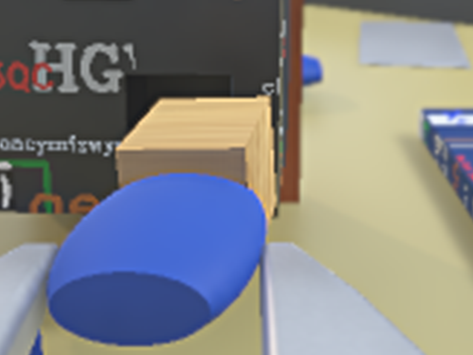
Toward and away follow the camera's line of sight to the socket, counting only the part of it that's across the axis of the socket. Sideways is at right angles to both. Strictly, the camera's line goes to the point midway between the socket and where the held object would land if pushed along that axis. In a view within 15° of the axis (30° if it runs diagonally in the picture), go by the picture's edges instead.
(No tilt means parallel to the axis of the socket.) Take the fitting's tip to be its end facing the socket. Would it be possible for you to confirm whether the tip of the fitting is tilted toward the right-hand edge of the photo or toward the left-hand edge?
It is tilted toward the right-hand edge.
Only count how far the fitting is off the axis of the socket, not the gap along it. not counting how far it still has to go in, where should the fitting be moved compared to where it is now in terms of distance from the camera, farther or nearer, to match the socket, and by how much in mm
farther, 4.1 mm
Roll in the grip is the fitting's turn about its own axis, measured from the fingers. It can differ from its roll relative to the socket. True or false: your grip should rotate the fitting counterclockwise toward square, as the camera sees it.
False
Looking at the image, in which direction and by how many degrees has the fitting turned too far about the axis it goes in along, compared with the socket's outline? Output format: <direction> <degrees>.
counterclockwise 4
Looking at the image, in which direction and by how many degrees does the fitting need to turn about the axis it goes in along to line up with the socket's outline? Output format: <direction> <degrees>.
clockwise 4
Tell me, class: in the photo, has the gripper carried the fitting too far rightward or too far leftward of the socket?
It has carried it too far rightward.
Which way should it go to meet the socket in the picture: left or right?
Left
